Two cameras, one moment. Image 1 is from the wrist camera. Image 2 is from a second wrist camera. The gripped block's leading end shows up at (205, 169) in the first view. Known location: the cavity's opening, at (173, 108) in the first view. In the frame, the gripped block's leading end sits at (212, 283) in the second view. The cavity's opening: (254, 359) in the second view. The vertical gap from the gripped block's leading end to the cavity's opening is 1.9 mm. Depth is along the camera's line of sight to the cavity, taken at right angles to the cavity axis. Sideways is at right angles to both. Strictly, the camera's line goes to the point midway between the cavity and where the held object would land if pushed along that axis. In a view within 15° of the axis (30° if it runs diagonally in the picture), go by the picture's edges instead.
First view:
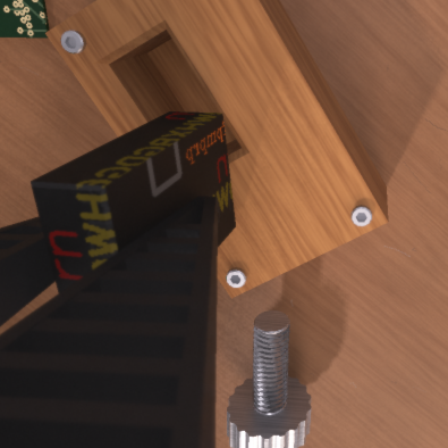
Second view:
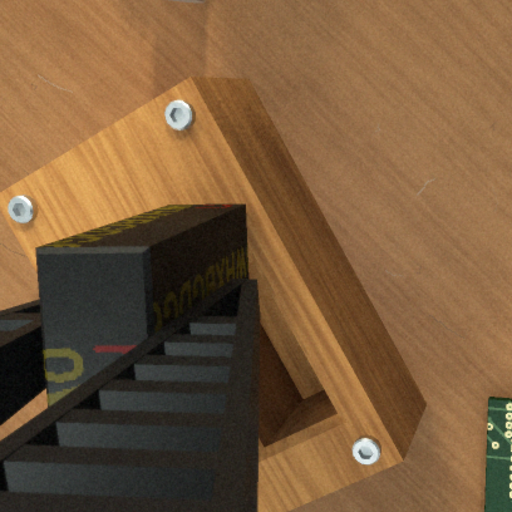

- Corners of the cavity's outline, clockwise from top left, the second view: (175, 302), (248, 263), (335, 417), (260, 451)
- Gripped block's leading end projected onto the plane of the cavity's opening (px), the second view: (217, 281)
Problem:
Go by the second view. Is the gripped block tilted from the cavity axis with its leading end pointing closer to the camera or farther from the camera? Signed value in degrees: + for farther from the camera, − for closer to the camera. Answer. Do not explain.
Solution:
9
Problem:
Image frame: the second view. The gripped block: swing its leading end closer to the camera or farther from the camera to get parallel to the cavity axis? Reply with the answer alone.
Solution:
Closer
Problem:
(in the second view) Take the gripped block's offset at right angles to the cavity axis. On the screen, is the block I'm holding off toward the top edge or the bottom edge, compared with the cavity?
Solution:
top
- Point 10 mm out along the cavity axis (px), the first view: (158, 117)
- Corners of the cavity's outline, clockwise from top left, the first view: (104, 65), (163, 30), (240, 149), (183, 180)
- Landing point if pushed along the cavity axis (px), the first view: (207, 167)
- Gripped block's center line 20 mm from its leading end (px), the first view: (163, 202)
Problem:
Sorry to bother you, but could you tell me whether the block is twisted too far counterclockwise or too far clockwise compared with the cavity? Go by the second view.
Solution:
Clockwise
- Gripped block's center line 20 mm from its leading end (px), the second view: (174, 311)
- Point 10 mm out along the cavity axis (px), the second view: (232, 379)
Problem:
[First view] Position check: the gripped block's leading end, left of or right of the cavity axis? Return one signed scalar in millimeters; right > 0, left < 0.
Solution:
7.5
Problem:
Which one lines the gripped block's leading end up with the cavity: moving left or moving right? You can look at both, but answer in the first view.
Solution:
Left
